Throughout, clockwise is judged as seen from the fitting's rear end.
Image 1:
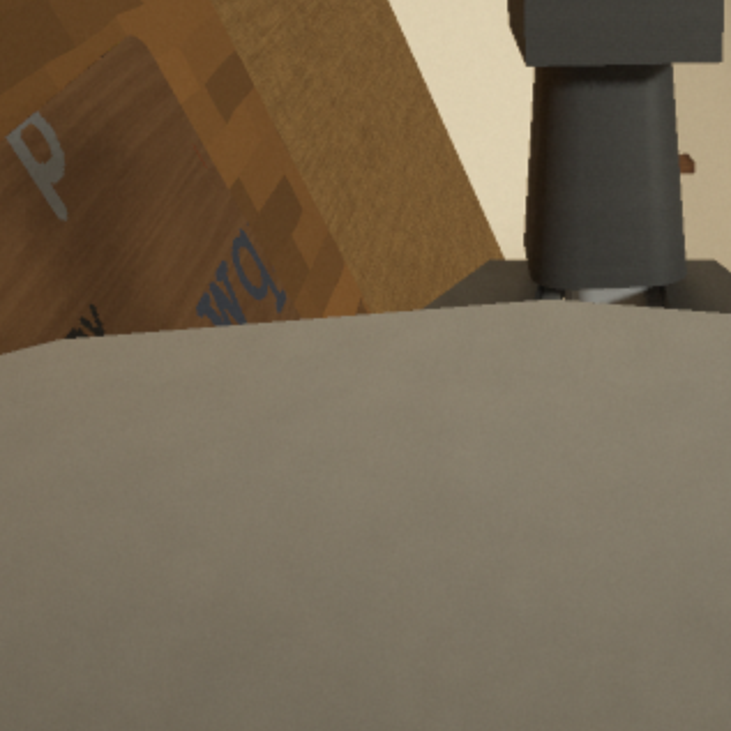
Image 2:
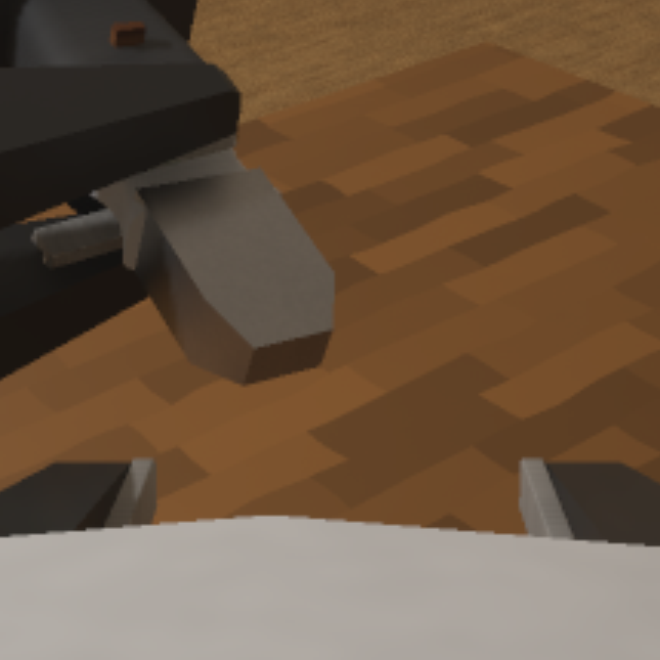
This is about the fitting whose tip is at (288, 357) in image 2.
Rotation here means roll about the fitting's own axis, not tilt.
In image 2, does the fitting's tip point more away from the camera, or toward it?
Toward

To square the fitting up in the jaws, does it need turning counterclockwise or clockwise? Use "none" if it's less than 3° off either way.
Clockwise

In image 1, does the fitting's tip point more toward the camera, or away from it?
Away
